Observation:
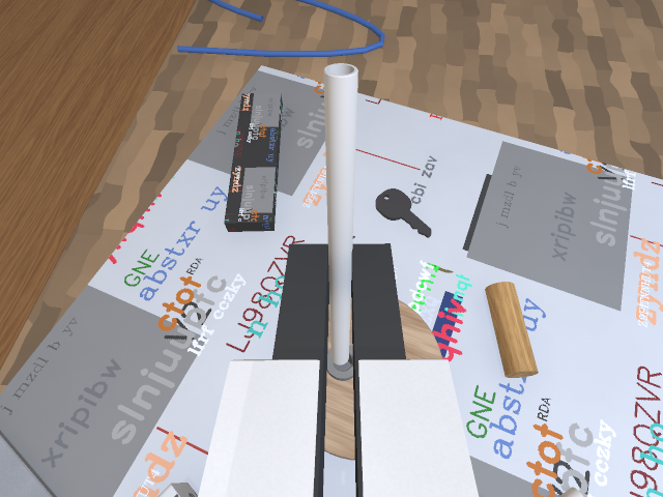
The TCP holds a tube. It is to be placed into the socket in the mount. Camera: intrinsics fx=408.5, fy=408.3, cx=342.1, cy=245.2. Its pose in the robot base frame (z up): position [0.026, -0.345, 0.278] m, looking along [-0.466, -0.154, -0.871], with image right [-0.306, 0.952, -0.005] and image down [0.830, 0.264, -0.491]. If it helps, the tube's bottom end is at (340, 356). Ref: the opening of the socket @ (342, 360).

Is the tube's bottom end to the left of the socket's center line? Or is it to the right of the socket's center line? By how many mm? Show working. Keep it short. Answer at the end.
Tip at (340, 356), socket at (342, 360)
Gap along the axis ≈ 7.8 mm
Pushed straight in, it lands at (340, 360)
Its miss has a component of 2.6 px to the left
Scale that way ≈ 2.03 px/mm
Offset = 2.6 / 2.03 = 1.3 mm
=> Left, 1.3 mm
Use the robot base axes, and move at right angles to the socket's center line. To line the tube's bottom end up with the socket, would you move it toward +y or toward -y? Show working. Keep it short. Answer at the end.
Move to the right ≈ 1.3 mm, along [-0.31, 0.95, 0.00]
Move toward the bottom of the picture ≈ -0.2 mm, along [0.95, 0.31, 0.00]
y: 1.3 × 0.95 + -0.2 × 0.31 = 1.2 mm
=> +y
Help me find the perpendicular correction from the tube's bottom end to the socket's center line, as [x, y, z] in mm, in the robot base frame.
[-0.6, 1.2, 0.0]
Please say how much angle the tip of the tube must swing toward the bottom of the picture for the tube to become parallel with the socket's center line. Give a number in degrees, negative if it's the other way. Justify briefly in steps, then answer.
Tip at (340, 356)
50 mm back along its center line: (340, 289)
If it were straight, that would be at (338, 322)
The difference has a component of 35.0 px toward the top of the picture
At about 2.48 px/mm, that's 35.0 / 2.48 = 14.1 mm
Its upper end leans asin(14.1 / 50) = 16° that way, so its tip points toward the bottom of the picture
=> -16
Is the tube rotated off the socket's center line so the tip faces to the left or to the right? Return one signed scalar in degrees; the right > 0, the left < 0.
-1
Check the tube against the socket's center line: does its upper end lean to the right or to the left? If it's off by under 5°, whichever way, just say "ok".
ok
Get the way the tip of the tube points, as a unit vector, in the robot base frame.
[0.27, 0.08, -0.96]
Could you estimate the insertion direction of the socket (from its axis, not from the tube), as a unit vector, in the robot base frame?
[0.00, 0.00, -1.00]
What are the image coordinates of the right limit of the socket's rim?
(352, 360)
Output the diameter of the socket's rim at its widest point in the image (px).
19 px
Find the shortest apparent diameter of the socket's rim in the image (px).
19 px
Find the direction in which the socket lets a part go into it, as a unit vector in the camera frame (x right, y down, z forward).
[0.01, 0.49, 0.87]
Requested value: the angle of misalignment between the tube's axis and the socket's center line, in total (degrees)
16°
